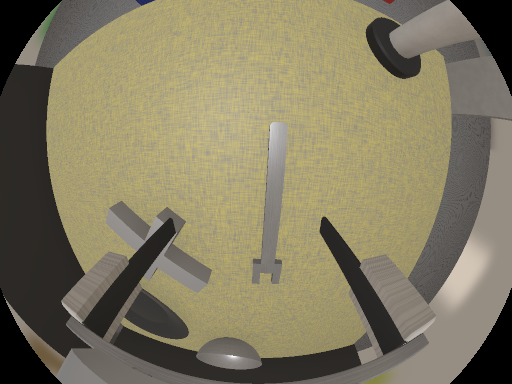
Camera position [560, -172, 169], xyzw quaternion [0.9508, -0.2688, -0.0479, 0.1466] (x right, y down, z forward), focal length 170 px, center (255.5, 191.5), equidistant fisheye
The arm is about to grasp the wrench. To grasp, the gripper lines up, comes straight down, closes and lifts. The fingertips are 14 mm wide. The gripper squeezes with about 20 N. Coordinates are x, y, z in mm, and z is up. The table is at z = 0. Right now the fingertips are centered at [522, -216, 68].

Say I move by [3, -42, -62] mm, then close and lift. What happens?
It's held firmly, and lifts cleanly.

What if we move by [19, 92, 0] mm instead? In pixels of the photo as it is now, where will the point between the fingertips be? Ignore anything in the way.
[191, 94]

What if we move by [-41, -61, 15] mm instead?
[244, 307]

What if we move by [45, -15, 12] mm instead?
[318, 221]

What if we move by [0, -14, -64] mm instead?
[256, 207]

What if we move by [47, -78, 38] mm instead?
[358, 297]

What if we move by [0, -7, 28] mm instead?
[248, 260]

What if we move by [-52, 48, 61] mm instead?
[95, 253]
